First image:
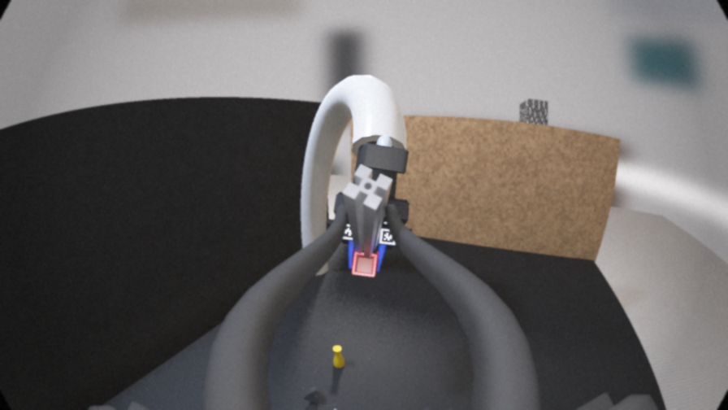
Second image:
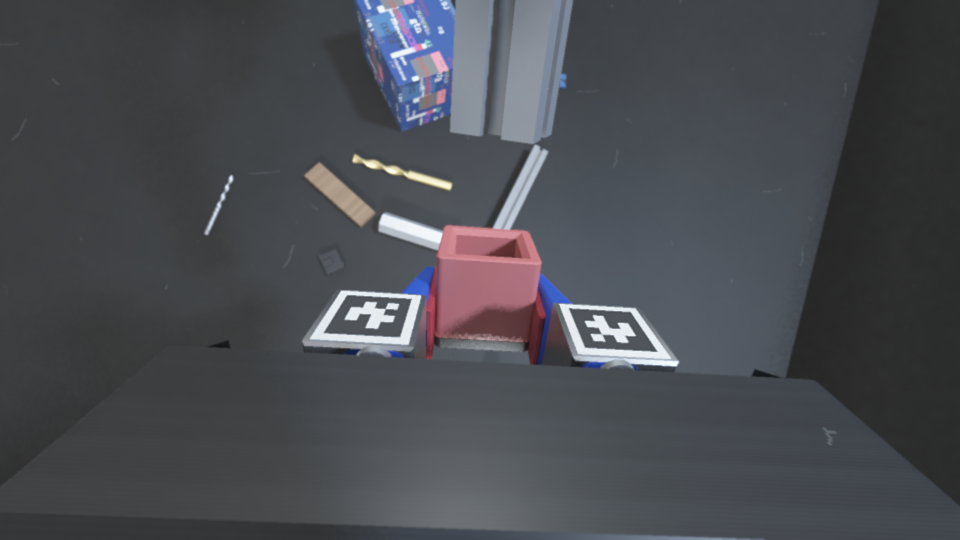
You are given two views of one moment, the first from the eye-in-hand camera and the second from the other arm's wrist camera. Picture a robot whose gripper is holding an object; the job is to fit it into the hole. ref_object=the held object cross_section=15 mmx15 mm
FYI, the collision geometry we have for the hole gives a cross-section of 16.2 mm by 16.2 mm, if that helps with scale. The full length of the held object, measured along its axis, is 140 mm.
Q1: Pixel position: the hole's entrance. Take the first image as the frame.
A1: (364, 264)

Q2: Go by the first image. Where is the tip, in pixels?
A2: (366, 248)

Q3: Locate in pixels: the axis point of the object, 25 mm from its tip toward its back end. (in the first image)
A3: (366, 242)

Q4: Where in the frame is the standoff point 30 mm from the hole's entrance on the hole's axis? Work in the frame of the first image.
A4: (364, 262)

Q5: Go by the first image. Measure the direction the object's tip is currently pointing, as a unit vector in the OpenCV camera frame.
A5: [0.00, 0.34, 0.94]

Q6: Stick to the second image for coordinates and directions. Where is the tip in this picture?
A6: (503, 133)

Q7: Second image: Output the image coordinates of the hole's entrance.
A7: (488, 242)

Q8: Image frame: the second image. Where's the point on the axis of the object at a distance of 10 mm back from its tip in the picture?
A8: (510, 73)

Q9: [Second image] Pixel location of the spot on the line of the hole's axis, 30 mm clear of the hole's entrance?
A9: (499, 111)

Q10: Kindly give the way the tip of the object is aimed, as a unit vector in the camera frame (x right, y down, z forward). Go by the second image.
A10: [-0.08, 0.88, 0.46]

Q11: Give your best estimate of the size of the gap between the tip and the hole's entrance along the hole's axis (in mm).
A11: 26.5

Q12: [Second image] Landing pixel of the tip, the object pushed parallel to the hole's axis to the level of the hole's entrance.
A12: (491, 263)

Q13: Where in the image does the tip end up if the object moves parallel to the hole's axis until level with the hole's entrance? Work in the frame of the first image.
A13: (366, 251)

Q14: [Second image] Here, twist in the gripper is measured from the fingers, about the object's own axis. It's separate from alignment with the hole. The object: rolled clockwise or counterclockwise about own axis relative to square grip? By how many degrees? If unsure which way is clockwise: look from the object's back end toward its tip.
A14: 29° clockwise

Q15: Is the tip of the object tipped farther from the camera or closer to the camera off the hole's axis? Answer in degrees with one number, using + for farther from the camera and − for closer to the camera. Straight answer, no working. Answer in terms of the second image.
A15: 4

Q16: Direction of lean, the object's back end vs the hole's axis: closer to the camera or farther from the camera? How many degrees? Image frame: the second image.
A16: 4° closer

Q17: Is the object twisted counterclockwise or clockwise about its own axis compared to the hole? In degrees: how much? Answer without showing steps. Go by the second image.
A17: 21° clockwise

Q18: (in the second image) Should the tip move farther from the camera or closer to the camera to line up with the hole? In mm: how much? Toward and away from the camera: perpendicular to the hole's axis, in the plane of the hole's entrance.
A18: 13.8 mm farther

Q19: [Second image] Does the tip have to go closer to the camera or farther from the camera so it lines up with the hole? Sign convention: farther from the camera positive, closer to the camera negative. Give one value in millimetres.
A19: 13.8

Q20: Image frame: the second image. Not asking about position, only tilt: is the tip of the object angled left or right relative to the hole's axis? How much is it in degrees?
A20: 1° left

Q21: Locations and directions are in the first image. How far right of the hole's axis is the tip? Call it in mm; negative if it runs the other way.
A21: 1.4

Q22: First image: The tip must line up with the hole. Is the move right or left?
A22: Left
